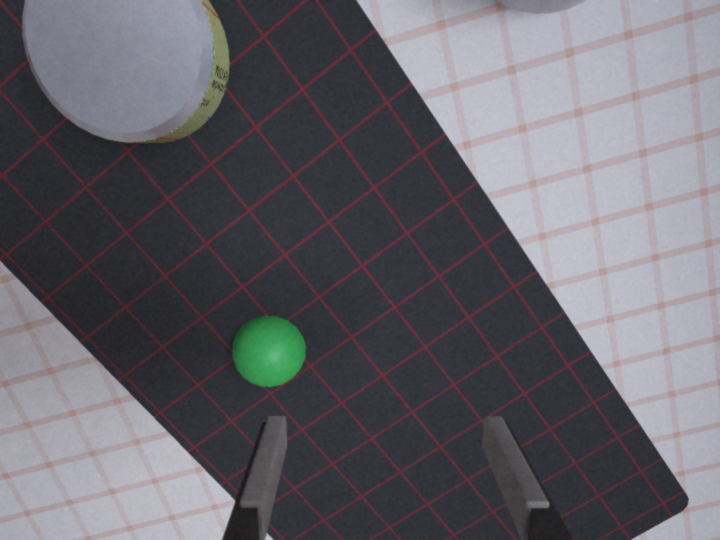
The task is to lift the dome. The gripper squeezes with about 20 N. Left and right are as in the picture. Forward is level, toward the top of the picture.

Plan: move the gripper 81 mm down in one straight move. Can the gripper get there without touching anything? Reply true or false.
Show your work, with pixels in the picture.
Path of the gripper's tip: [385, 431] to [375, 335]
Height above the table: 123 mm to 43 mm
Nothing is in the way.
Answer: true

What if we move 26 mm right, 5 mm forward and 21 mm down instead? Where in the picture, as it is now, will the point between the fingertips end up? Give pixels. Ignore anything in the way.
[452, 385]

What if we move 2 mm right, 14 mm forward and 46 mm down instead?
[382, 335]

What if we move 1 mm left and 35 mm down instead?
[377, 380]

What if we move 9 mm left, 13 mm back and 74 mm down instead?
[356, 365]

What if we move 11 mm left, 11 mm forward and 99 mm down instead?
[353, 302]

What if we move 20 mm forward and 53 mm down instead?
[378, 317]

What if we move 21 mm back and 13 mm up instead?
[386, 515]

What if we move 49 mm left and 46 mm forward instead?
[225, 299]
